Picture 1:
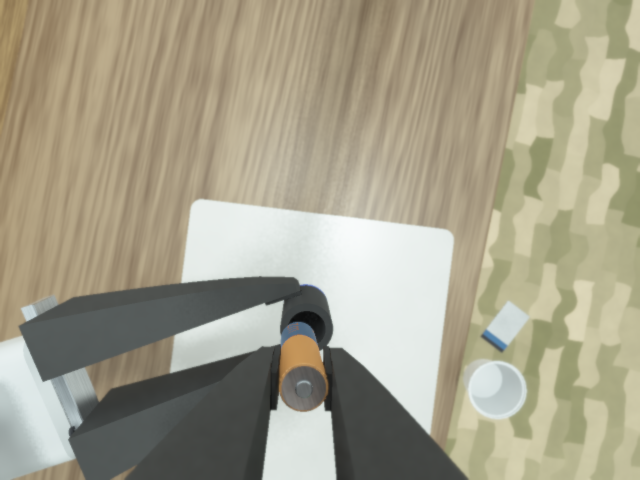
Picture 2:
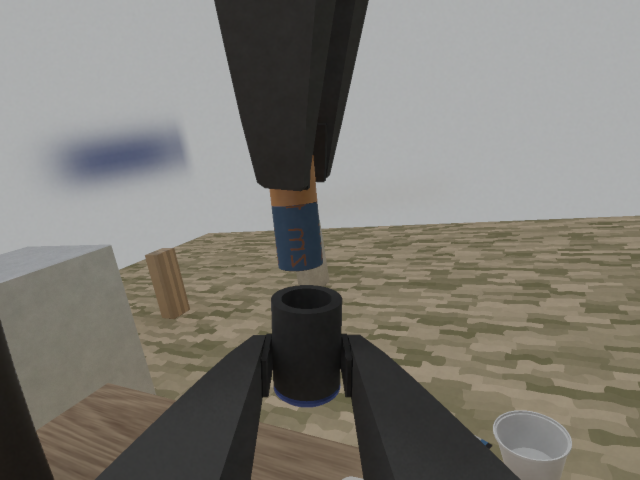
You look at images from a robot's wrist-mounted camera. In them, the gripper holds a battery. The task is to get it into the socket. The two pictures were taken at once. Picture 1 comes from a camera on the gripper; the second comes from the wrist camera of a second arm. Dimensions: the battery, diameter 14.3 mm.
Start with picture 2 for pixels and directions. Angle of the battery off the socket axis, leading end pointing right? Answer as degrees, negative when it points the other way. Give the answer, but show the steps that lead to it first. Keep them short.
Leading end at (300, 265)
20 mm back along its center line: (294, 203)
If it were straight, that would be at (300, 203)
The difference has a component of 6.2 px left
At about 3.26 px/mm, that's 6.2 / 3.26 = 1.9 mm
Its back end leans asin(1.9 / 20) = 5° that way, so its leading end points right
Final answer: 5

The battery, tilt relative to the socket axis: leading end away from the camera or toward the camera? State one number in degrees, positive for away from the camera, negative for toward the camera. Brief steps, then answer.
Leading end at (300, 265)
20 mm back along its center line: (294, 203)
If it were straight, that would be at (300, 203)
The difference has a component of 0.8 px away from the camera
At about 0.56 px/mm, that's 0.8 / 0.56 = 1.4 mm
Its back end leans asin(1.4 / 20) = 4° that way, so its leading end points toward the camera
Final answer: -4

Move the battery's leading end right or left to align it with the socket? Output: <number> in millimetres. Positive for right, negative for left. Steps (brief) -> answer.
Leading end at (300, 265), socket at (306, 298)
Gap along the axis ≈ 12.6 mm
Pushed straight in, it lands at (301, 302)
Its miss has a component of 5.5 px left
Scale that way ≈ 3.02 px/mm
Offset = 5.5 / 3.02 = 1.8 mm
Final answer: 1.8

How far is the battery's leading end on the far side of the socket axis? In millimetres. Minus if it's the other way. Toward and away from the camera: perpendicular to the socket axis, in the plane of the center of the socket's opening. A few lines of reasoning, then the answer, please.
Picture 2: leading end at (300, 265), socket at (306, 298)
Picture 1: leading end at (298, 338), socket at (306, 329)
Let g be the gap along the axis, d the offset away from picture 2's camera, and s the offset to the right in picture 2
s ≈ -1.8 mm
In picture 2 it looks 10.2 mm out along the axis: 0.92 g + 0.4 d = 10.2
In picture 1 it looks -3.7 mm across the axis (right is positive): 0.96 d + 0.26 s = -3.7
Solving: g = 12.6 mm, d = -3.4 mm
Final answer: -3.4

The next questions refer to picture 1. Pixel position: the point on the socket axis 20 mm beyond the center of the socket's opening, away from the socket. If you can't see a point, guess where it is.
(307, 347)

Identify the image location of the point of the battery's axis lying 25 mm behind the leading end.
(300, 359)

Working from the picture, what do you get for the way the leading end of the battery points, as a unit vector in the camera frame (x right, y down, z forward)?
[-0.05, -0.04, 1.00]

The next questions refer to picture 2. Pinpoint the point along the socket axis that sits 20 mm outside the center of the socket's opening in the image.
(306, 240)

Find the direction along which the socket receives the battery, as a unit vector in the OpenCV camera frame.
[0.00, 0.96, 0.26]

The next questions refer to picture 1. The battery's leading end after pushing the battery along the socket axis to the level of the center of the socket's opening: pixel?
(298, 327)

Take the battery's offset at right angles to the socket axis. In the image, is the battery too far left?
Yes

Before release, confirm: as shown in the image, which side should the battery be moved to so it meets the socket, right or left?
Right
